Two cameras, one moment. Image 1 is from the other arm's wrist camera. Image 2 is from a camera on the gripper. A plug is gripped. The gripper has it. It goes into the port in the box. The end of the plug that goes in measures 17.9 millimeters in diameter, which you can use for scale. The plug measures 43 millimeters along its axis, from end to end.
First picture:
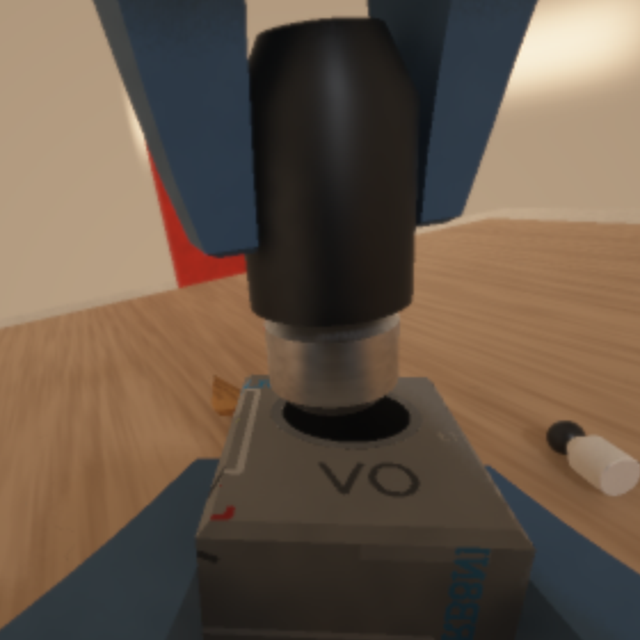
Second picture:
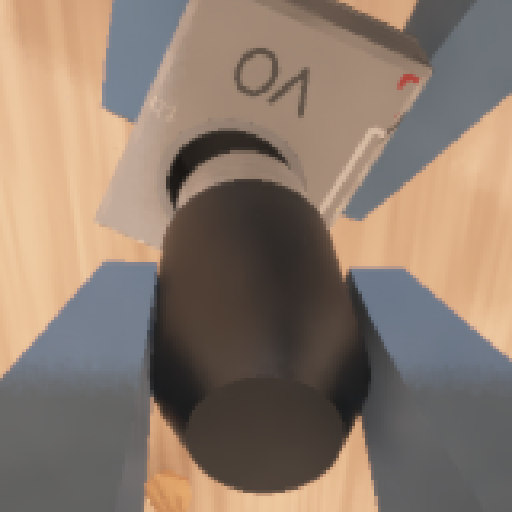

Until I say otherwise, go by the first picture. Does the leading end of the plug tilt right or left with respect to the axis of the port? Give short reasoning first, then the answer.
Leading end at [333, 393]
30 mm back along its center line: [325, 166]
If it were straight, that would be at [343, 165]
The difference has a component of 17.9 px left
At about 8.43 px/mm, that's 17.9 / 8.43 = 2.1 mm
Its rear end leans asin(2.1 / 30) = 4° that way, so its leading end points right
Final answer: right

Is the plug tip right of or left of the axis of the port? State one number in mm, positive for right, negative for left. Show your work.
Leading end at [333, 393], port at [345, 412]
Gap along the axis ≈ 3.0 mm
Pushed straight in, it lands at [332, 413]
Its miss has a component of 12.5 px left
Scale that way ≈ 6.91 px/mm
Offset = 12.5 / 6.91 = 1.8 mm
Final answer: -1.8

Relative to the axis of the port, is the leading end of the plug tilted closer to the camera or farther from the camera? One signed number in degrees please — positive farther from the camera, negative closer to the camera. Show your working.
If it were straight, the plug would be seen about 67° from end-on
It's seen about 63° from end-on
Its rear end leans 67 - 63 = 4° closer to the camera, so its leading end points farther from the camera
Final answer: +4
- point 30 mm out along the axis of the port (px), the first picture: [357, 192]
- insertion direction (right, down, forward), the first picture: [0.00, 0.93, 0.38]
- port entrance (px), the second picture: [229, 187]
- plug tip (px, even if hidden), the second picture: [241, 201]
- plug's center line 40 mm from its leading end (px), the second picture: [262, 410]
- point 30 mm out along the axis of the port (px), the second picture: [210, 321]
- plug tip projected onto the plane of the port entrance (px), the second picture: [242, 190]
